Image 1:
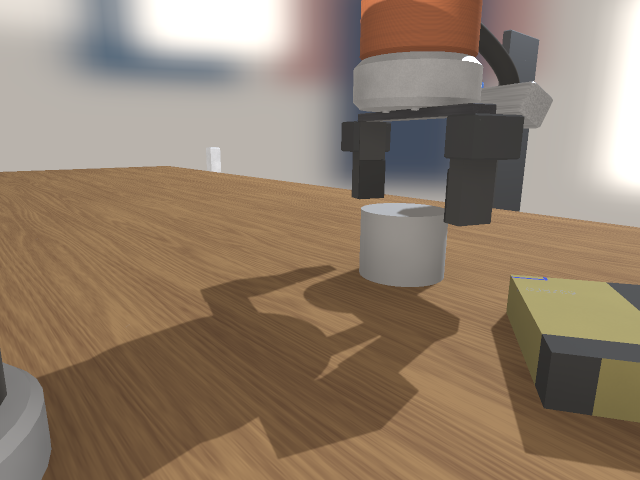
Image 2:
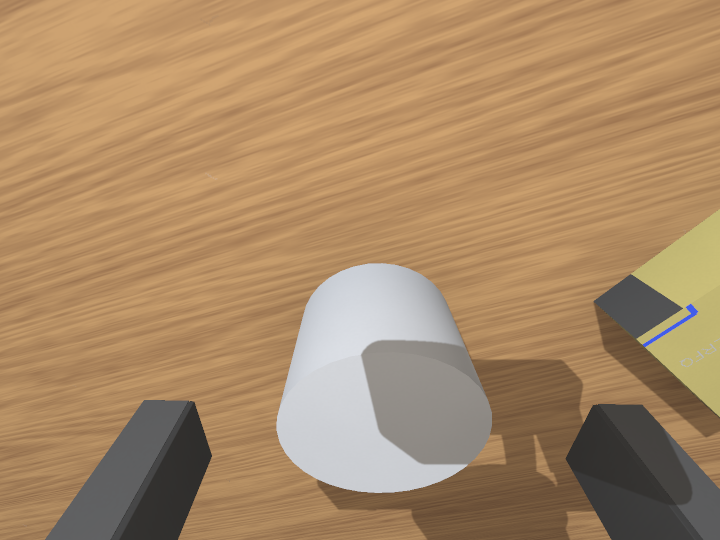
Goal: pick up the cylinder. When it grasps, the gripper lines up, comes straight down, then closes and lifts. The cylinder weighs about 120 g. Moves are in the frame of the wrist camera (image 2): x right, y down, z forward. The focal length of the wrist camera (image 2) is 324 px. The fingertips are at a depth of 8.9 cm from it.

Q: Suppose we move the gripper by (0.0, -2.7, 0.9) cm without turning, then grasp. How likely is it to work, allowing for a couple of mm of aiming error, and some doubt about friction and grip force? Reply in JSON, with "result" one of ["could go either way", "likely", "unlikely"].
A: {"result": "likely"}

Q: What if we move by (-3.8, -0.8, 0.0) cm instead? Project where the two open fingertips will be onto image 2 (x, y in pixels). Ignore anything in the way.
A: (67, 401) and (441, 404)

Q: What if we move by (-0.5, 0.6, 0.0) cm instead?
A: (185, 450) and (558, 453)
